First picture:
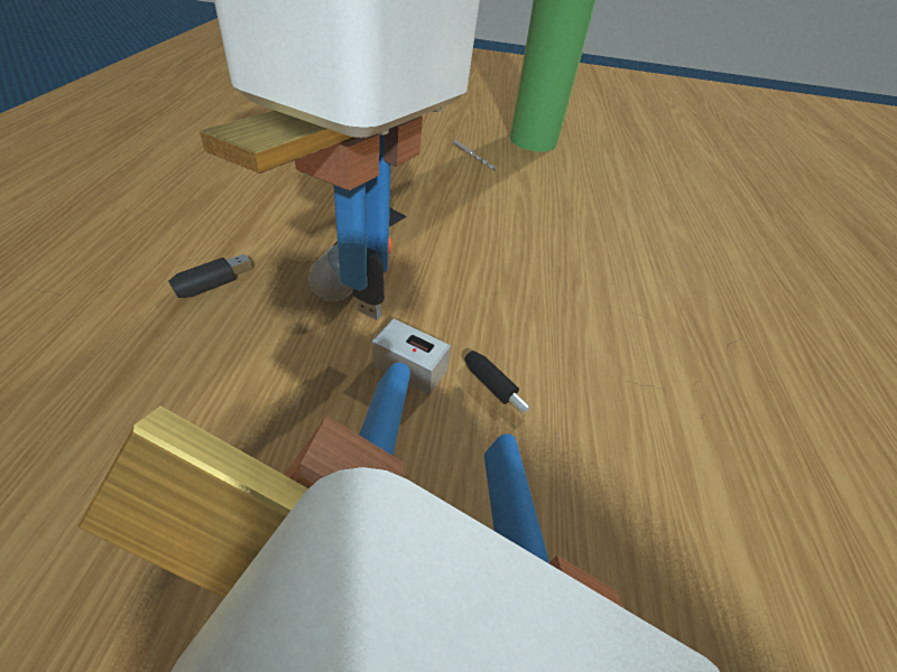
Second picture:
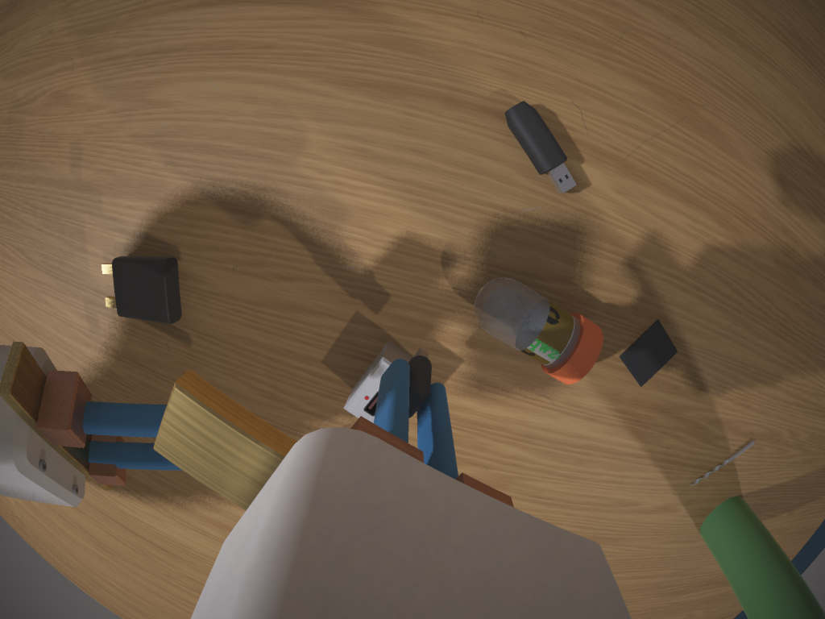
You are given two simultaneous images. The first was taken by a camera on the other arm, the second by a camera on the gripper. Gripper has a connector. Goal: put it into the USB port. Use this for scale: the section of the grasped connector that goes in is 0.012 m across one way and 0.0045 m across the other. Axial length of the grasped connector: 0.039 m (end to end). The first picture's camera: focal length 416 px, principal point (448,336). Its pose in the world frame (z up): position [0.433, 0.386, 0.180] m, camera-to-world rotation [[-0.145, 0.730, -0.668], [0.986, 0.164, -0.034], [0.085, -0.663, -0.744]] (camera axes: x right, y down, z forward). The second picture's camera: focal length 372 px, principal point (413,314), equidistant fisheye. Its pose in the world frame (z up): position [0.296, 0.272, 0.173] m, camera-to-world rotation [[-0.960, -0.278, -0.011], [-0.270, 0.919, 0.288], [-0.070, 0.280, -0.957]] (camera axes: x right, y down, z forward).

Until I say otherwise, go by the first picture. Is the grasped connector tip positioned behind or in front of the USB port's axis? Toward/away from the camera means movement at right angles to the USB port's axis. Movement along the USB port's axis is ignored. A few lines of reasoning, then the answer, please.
The first picture: tip at (370,313), USB port at (420,343)
The second picture: tip at (416,360), USB port at (376,403)
Let g be the gap along the axis, d the offset away from the first picture's camera, and s the offset to the right in the first picture
s ≈ -25.0 mm
In the first picture it looks 14.2 mm out along the axis: 0.65 g + 0.76 d + 0.07 s = 14.2
In the second picture it looks 10.9 mm across the axis (right is positive): 0.96 d + 0.28 s = 10.9
Solving: g = 2.7 mm, d = 18.6 mm
So: Behind
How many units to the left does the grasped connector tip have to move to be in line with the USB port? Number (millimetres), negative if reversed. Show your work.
Tip at (370,313), USB port at (420,343)
Gap along the axis ≈ 3.0 mm
Pushed straight in, it lands at (370,317)
Its miss has a component of 49.4 px to the left
Scale that way ≈ 1.97 px/mm
Offset = 49.4 / 1.97 = 25.1 mm
So: -25.1
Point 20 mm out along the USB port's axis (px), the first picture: (421,315)
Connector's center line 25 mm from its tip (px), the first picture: (367,276)
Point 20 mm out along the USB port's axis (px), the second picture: (368,427)
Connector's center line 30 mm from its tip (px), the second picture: (411,393)
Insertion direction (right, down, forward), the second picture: [0.07, -0.28, 0.96]
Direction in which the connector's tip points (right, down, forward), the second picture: [0.07, -0.28, 0.96]
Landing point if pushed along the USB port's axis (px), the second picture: (416,357)
